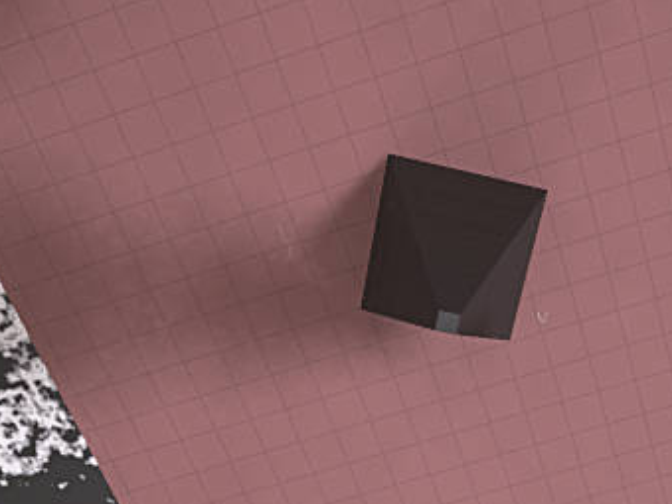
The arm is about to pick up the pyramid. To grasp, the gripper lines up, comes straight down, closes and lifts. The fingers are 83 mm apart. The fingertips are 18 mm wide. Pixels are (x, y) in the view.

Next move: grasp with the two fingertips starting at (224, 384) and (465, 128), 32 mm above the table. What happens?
A finger catches its edge, and pushes it aside.
